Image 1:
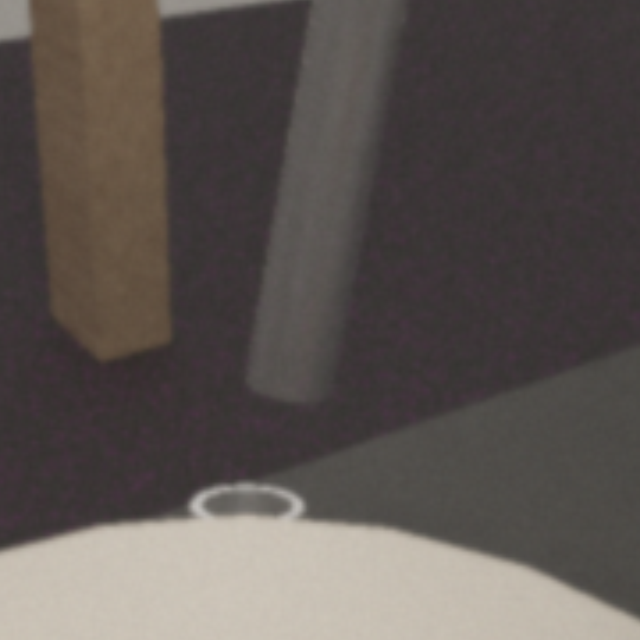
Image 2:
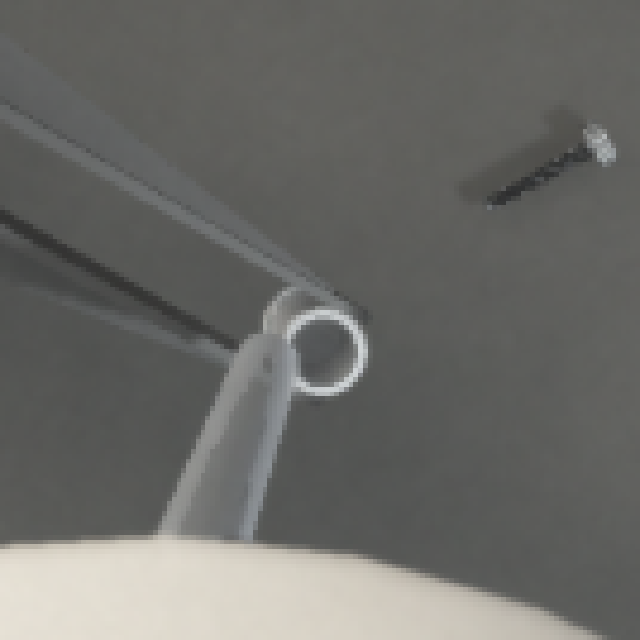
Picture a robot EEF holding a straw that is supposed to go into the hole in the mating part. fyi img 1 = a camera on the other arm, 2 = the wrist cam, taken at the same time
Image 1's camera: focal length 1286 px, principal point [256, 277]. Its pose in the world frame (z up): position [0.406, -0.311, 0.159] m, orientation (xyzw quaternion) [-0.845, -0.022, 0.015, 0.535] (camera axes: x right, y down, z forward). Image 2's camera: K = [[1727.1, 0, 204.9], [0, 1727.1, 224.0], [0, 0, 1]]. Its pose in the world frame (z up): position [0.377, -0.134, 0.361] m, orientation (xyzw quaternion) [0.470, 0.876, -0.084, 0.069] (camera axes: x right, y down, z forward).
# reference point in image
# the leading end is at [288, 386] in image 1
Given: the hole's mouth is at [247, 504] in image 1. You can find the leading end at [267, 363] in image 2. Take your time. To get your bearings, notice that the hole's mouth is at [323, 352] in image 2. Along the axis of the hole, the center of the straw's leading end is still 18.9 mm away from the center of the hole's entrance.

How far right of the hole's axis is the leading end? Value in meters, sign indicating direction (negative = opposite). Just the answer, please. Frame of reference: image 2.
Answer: -0.0109
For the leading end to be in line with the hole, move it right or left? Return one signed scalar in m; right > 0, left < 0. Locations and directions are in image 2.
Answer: 0.0109
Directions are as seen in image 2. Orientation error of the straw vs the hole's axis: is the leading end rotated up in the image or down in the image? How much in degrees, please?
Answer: up, 6 deg
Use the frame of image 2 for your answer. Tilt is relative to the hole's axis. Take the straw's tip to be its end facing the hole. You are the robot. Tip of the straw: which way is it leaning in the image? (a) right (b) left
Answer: a
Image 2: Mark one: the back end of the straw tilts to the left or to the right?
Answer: left
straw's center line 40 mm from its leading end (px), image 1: [349, 61]
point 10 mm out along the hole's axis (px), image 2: [328, 360]
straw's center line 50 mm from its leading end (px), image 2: [235, 452]
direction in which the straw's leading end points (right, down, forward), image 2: [0.12, -0.16, 0.98]
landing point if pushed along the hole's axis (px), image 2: [261, 348]
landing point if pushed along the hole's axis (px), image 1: [285, 532]
